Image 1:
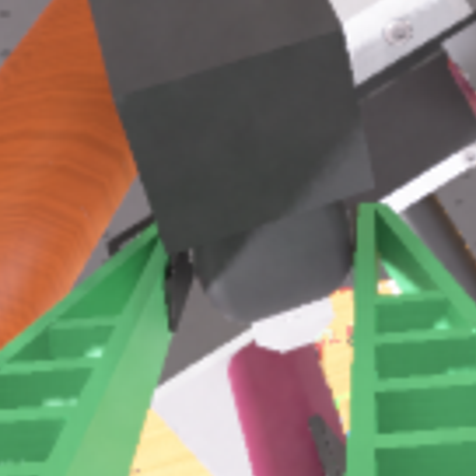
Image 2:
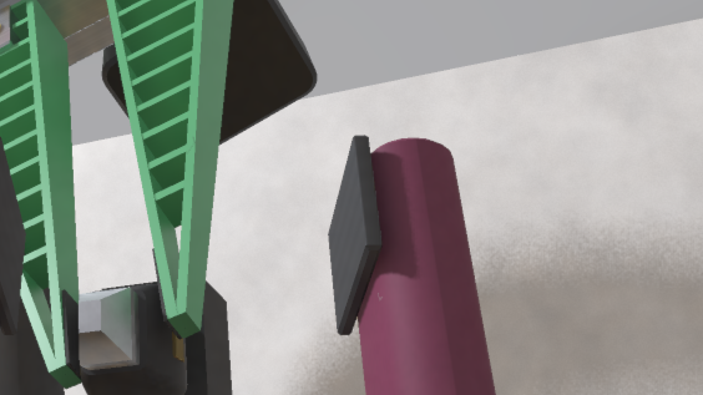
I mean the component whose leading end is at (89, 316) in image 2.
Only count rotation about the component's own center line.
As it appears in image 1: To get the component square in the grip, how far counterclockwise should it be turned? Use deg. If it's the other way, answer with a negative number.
-16
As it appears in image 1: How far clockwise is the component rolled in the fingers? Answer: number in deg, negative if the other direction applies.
-16
